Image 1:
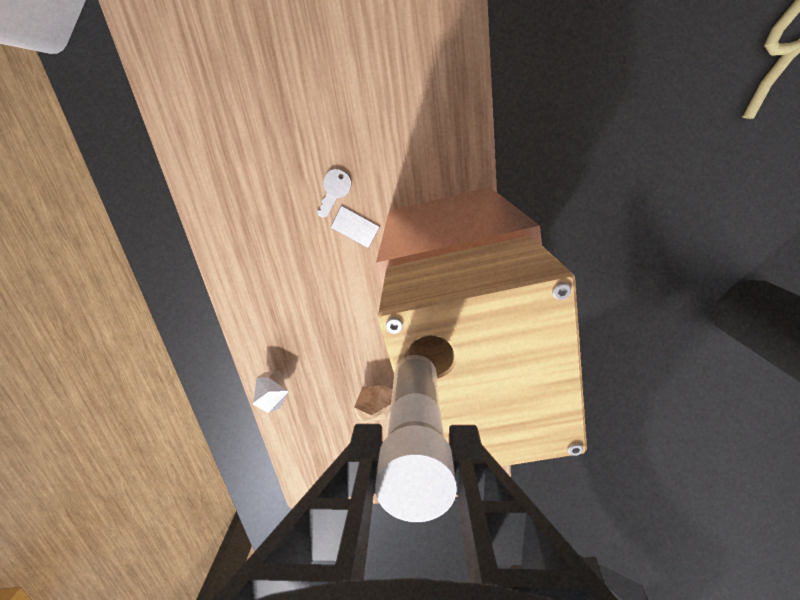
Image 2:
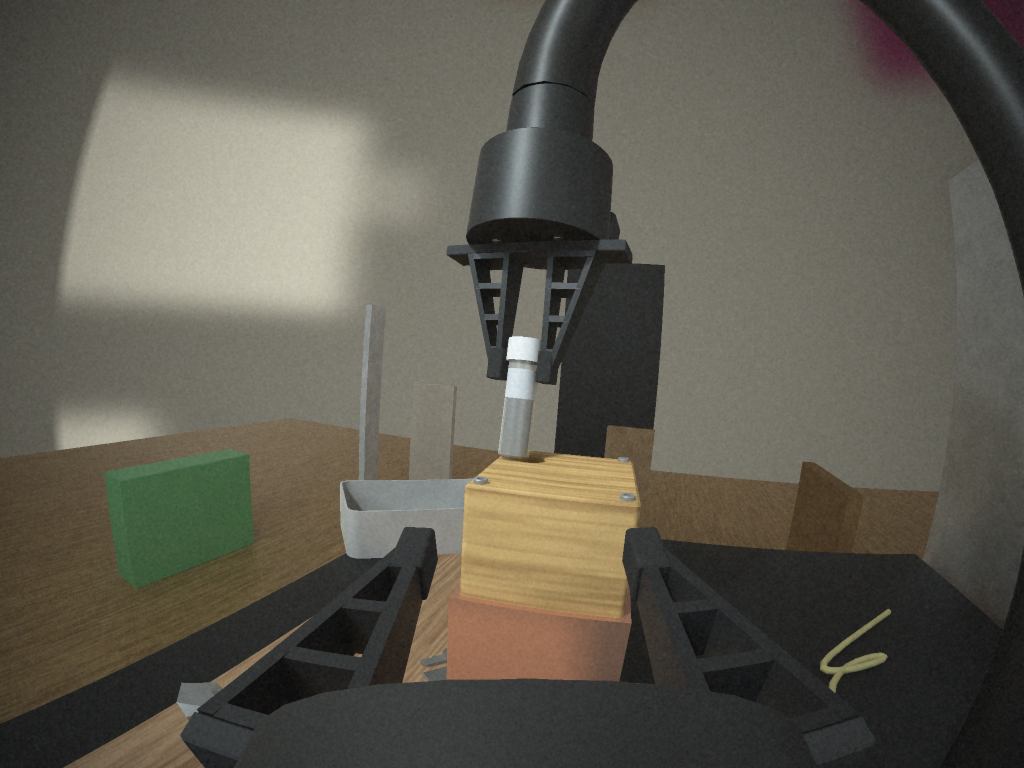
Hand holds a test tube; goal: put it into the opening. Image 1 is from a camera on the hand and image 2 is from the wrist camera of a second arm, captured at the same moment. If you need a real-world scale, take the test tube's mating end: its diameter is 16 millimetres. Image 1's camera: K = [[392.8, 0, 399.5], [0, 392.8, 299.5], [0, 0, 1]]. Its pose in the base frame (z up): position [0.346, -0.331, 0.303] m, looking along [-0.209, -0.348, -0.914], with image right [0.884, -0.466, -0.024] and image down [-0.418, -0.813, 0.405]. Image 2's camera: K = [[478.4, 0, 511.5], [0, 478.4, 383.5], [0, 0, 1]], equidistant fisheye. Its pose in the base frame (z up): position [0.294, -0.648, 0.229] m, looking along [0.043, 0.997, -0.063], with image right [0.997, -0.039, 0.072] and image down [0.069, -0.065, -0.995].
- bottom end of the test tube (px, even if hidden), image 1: [415, 373]
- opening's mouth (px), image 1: [430, 357]
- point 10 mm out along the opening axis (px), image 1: [432, 372]
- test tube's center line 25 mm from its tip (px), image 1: [415, 408]
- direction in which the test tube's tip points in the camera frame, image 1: [0.04, -0.28, 0.96]
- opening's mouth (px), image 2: [528, 458]
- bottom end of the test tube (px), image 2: [513, 456]
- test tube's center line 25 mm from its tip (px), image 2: [519, 408]
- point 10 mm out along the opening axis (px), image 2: [529, 439]
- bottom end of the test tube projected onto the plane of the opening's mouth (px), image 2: [513, 458]
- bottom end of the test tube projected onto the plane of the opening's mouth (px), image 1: [415, 371]

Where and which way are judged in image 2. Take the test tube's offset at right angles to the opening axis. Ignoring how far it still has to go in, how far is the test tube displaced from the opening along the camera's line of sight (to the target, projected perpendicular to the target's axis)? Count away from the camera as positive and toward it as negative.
-3.4 mm

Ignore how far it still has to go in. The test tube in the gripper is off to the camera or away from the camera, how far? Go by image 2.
To the camera, 3.4 mm.

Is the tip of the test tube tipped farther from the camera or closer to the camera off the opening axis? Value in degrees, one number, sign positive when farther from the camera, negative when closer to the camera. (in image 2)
-7

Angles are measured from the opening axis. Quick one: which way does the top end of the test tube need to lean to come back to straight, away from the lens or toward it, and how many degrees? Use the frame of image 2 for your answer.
Toward the lens, 7°

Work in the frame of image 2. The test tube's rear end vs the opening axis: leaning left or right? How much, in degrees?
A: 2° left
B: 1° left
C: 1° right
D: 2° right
D

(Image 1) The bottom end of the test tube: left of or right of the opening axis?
left

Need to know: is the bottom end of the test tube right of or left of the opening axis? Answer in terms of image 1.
left
